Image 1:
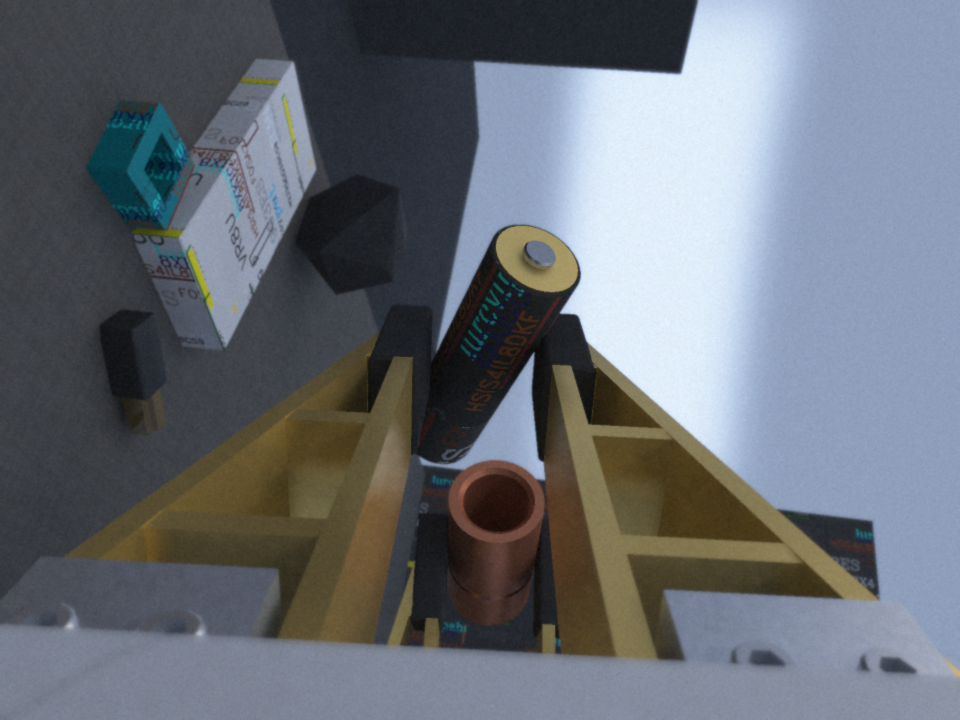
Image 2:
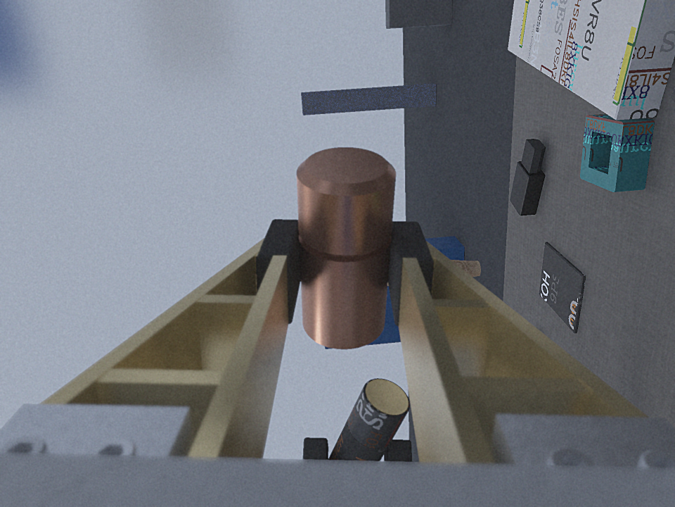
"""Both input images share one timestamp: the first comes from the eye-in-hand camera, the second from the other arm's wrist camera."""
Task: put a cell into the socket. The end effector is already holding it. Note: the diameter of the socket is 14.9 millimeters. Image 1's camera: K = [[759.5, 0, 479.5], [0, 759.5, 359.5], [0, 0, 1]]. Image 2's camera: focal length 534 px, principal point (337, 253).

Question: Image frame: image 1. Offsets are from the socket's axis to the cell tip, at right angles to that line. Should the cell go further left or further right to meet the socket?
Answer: right
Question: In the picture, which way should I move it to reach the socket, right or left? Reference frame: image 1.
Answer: right
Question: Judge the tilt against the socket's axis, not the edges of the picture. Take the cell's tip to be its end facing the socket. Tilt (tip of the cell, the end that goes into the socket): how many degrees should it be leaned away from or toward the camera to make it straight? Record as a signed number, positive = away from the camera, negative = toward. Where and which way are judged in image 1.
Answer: -4°
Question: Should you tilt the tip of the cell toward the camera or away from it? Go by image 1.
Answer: toward
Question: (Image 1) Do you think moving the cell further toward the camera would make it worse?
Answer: Yes
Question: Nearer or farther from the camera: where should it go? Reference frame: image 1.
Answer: farther
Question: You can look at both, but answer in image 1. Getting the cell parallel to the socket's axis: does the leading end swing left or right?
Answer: right
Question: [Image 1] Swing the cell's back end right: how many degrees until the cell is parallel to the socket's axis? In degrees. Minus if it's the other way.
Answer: -18
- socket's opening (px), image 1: (496, 499)
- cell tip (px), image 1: (437, 432)
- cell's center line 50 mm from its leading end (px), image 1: (537, 257)
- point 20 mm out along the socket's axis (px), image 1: (501, 446)
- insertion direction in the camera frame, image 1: [-0.03, 0.67, 0.74]
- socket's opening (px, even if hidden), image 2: (343, 319)
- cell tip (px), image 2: (387, 396)
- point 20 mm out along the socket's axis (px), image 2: (342, 373)
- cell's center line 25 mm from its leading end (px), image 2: (358, 451)
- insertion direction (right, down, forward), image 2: [0.01, -0.82, -0.57]
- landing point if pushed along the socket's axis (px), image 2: (393, 326)
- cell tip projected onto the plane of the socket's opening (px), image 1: (438, 505)
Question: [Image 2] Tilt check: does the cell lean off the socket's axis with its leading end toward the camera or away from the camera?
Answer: away
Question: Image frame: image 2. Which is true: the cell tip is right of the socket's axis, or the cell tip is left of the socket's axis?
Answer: right
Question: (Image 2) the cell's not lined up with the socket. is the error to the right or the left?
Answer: to the right
